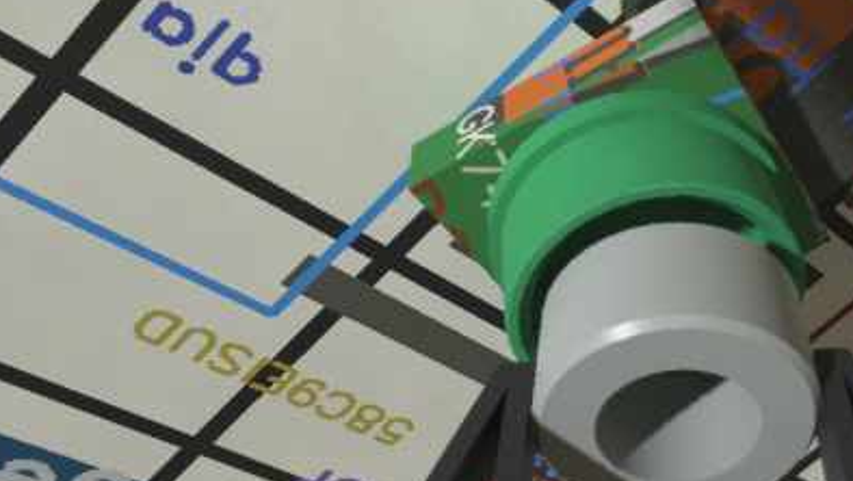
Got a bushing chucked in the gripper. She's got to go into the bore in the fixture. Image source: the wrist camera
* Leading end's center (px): [672, 324]
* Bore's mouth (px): [660, 309]
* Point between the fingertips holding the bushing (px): [675, 379]
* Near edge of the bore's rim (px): [635, 212]
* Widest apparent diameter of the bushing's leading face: 258 px
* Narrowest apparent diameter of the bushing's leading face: 188 px
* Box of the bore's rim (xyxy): [531, 206, 783, 399]
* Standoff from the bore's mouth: 3.9 mm
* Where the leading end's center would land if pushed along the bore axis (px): [667, 305]
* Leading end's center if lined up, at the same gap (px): [665, 328]

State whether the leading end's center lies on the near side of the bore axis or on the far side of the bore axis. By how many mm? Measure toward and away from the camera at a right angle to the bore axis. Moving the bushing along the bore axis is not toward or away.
Near side, 0.3 mm

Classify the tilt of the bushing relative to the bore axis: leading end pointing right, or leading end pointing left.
Right

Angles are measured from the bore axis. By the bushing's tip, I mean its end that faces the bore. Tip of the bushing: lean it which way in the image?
Left
